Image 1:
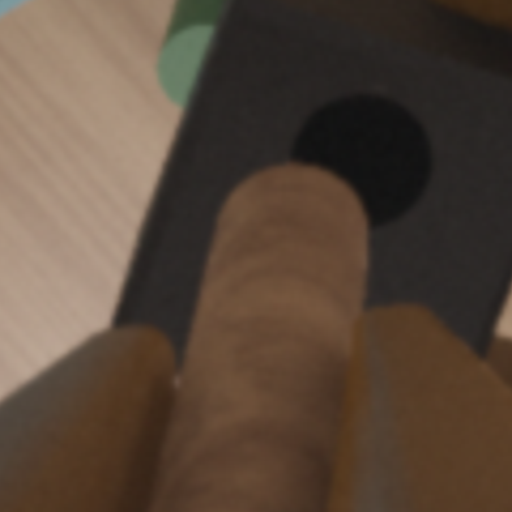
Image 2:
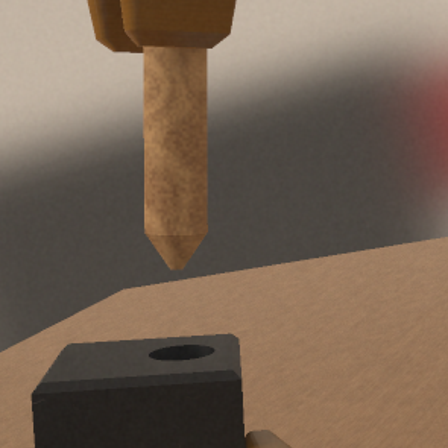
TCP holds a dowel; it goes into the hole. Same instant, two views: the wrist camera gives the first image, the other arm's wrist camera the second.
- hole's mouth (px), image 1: (361, 161)
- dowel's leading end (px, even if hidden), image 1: (296, 209)
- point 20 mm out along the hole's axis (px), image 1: (351, 273)
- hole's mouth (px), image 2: (181, 352)
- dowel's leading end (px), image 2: (176, 269)
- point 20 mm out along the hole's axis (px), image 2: (174, 214)
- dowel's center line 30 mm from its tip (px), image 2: (175, 63)
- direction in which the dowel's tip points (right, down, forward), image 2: [-0.01, 1.00, 0.09]
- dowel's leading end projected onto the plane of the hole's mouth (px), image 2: (180, 346)
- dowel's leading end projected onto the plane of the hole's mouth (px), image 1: (306, 148)
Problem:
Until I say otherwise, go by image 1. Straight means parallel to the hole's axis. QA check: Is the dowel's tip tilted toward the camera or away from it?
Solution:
The tip is tilted 2.7° away from the camera.
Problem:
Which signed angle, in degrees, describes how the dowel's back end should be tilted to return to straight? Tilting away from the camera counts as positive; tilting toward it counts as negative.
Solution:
+2.7°
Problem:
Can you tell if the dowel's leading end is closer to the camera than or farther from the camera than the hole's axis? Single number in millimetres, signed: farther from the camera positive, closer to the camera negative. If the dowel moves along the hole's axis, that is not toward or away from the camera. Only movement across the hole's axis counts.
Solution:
-0.6
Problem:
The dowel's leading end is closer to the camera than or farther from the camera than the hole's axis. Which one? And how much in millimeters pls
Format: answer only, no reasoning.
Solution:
closer, 0.6 mm
